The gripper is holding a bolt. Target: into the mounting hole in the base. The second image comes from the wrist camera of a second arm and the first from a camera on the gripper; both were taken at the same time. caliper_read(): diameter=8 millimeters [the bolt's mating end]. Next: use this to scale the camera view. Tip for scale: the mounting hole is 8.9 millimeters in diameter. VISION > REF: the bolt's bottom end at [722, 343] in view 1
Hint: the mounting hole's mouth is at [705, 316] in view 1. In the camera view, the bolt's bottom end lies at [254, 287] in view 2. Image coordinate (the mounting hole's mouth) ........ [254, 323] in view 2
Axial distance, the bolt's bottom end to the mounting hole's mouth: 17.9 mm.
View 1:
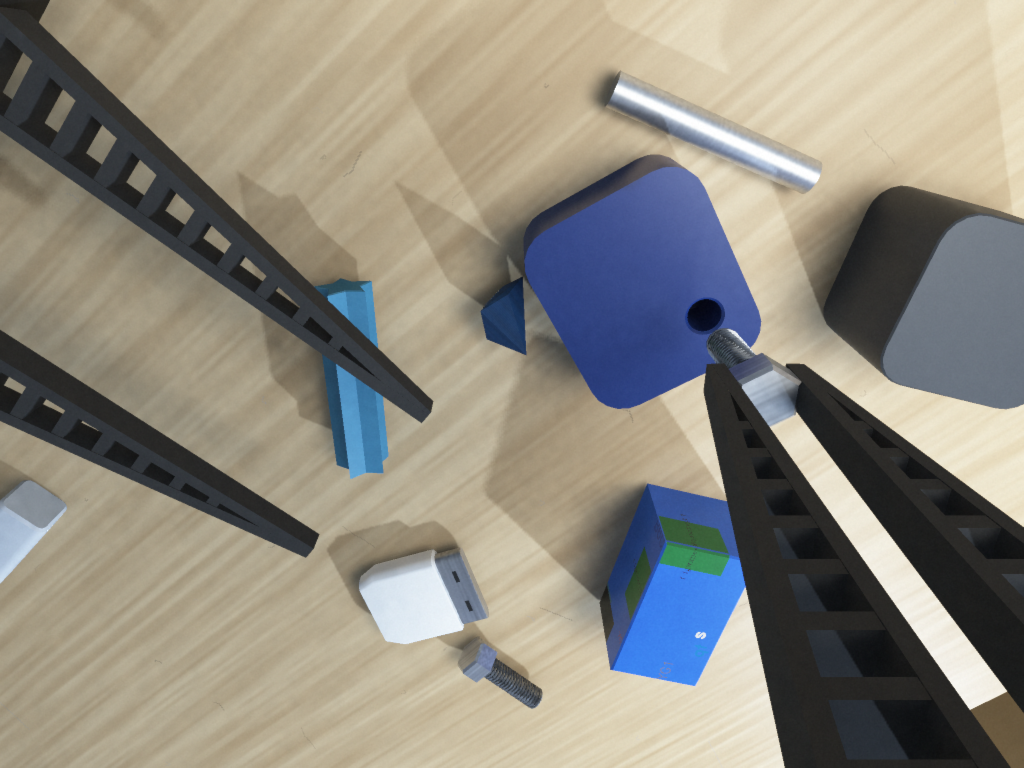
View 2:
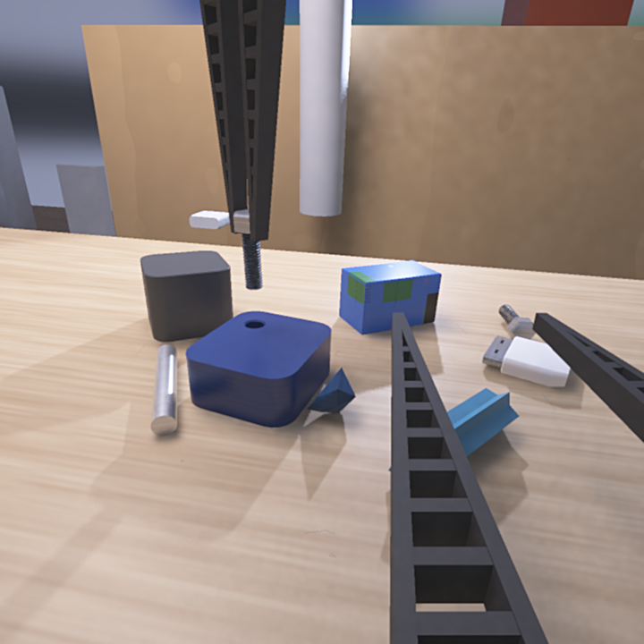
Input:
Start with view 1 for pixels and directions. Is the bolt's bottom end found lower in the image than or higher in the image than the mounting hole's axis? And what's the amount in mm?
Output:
0.3 mm lower

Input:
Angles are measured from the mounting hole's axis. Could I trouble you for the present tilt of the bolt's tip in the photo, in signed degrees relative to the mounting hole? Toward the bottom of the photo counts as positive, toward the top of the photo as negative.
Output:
+2°

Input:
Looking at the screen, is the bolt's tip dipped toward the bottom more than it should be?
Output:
Yes
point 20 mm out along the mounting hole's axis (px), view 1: [725, 345]
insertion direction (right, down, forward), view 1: [0.00, -0.42, 0.91]
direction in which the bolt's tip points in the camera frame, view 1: [0.00, -0.39, 0.92]
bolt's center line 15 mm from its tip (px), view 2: [251, 254]
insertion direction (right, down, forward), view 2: [-0.04, 0.91, 0.41]
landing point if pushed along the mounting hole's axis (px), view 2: [255, 323]
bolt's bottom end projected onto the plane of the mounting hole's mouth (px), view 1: [704, 317]
